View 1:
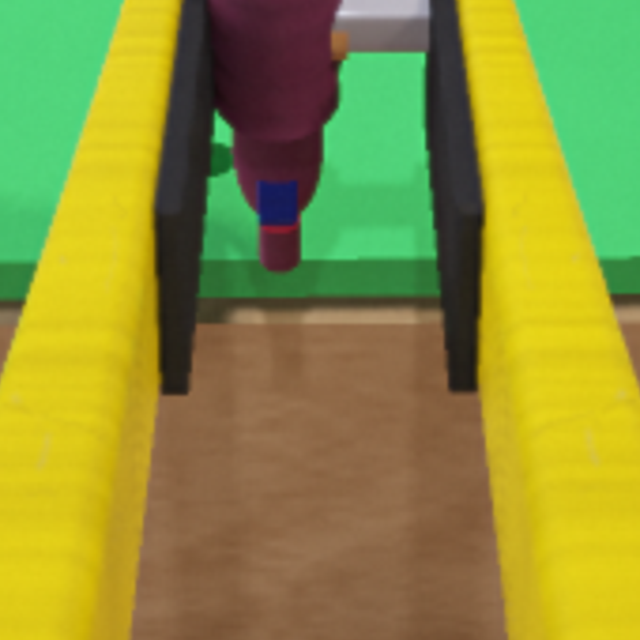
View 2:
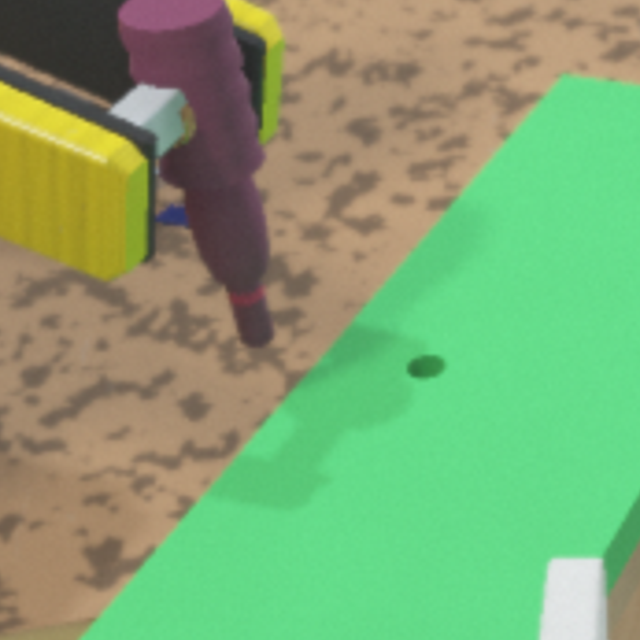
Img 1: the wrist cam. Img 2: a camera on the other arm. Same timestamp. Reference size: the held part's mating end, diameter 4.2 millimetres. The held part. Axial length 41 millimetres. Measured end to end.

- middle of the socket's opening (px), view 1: (213, 159)
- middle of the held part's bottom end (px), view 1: (280, 256)
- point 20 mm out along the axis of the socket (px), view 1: (205, 24)
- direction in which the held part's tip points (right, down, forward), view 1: [-0.02, 0.75, 0.66]
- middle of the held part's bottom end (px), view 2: (257, 337)
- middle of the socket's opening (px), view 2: (426, 366)
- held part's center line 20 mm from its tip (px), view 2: (218, 188)
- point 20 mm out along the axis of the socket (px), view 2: (399, 222)
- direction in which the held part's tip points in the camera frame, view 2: [0.05, 0.74, 0.67]
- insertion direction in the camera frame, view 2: [0.05, 0.74, 0.67]
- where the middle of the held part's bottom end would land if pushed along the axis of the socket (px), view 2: (268, 377)
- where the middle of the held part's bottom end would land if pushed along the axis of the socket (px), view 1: (281, 293)

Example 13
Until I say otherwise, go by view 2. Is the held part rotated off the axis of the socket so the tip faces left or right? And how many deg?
0°

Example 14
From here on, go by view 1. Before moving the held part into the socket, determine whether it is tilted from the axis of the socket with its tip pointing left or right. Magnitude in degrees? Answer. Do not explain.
0°
